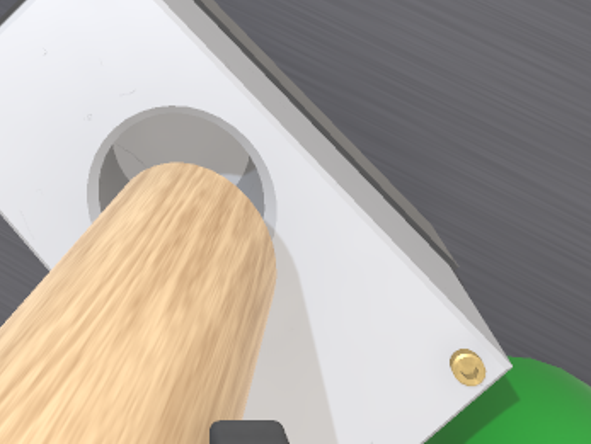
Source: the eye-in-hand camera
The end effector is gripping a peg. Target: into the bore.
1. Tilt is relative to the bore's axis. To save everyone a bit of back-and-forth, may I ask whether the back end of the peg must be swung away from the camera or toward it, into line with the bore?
Away

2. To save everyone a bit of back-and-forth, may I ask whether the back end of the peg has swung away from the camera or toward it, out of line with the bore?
Toward

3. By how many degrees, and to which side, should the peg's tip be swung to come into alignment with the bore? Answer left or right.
13 degrees, left

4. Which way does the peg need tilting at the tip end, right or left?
Left

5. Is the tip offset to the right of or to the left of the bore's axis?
Right

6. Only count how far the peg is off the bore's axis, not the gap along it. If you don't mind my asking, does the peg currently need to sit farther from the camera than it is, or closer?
closer

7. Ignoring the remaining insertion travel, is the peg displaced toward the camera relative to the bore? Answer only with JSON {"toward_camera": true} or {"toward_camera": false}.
{"toward_camera": false}

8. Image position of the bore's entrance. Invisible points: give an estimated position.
[179, 201]

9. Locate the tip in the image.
[188, 252]

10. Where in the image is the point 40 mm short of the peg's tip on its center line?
[118, 385]

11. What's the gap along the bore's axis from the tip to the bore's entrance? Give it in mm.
13.1 mm

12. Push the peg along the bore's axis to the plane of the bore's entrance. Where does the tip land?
[187, 215]

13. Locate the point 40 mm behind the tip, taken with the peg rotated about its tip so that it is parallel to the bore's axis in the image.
[191, 427]
